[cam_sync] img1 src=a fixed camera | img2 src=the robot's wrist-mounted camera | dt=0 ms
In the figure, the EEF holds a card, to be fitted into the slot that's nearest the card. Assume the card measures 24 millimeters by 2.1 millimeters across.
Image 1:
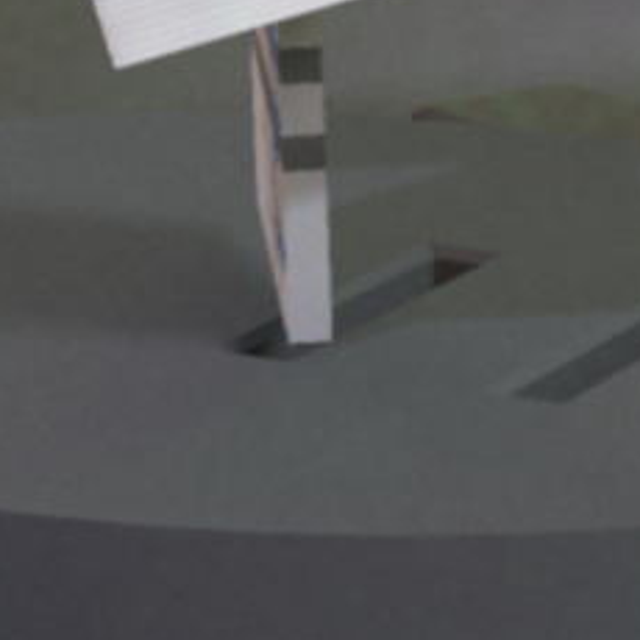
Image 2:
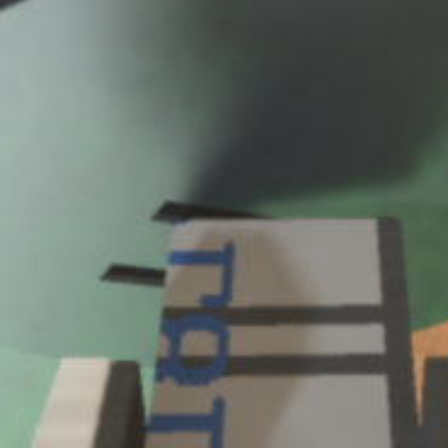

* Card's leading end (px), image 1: [291, 261]
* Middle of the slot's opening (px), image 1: [362, 300]
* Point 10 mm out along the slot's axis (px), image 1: [369, 108]
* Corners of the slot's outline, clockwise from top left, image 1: [226, 349], [434, 246], [490, 254], [284, 358]
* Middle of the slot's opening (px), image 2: [268, 227]
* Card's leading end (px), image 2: [287, 223]
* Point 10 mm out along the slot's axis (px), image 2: [276, 323]
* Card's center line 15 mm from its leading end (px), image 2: [284, 375]
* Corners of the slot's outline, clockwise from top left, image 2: [168, 203], [372, 235], [357, 248], [156, 218]
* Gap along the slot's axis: 1.5 mm
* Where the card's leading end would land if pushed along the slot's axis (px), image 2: [286, 210]
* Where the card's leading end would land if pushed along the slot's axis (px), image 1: [290, 289]

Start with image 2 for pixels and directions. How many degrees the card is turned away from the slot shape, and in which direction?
30° counterclockwise

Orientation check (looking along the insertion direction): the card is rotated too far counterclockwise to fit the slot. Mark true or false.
True

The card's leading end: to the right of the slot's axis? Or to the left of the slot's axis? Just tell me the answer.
Right

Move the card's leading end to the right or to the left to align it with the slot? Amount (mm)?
2.0 mm left

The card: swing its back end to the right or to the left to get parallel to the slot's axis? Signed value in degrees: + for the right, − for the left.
6

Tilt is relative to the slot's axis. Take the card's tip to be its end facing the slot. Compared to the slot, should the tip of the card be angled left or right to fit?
Left.

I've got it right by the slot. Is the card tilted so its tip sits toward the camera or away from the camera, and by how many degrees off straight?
Tip away from the camera, 4°

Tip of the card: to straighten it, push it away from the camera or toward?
Toward

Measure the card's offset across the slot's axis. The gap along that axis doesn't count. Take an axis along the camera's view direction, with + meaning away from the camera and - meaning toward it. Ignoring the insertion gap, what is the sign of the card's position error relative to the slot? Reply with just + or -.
-
